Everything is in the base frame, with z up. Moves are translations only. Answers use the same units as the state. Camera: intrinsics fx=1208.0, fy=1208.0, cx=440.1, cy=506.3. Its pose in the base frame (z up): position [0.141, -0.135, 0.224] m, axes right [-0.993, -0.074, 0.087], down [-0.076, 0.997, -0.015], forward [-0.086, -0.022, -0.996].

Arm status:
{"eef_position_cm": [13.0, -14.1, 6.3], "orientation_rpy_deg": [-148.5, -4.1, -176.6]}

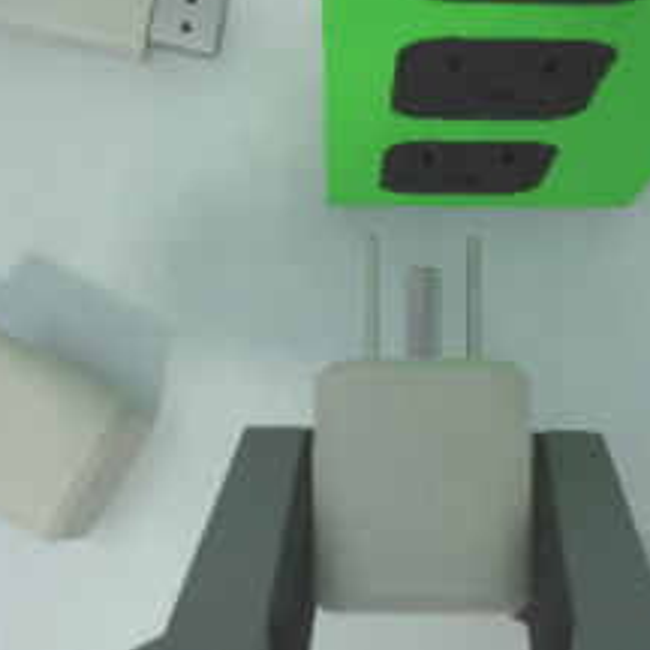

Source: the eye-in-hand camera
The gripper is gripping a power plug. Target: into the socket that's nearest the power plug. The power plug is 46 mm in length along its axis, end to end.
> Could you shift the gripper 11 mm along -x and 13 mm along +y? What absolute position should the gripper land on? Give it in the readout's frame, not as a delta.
[11.9, -12.8, 6.3]
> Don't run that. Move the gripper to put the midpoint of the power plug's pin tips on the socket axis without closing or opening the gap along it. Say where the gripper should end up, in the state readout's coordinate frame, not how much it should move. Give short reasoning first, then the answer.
Now at [13.0, -14.1, 6.3]
Move by [-1.0, -0.1, -0.2]
x: 13.0 - 1.0 = 12.0
y: -14.1 - 0.1 = -14.2
z: 6.3 - 0.2 = 6.1
Answer: [12.0, -14.2, 6.1]
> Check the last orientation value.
[-148.5, -4.1, -176.6]
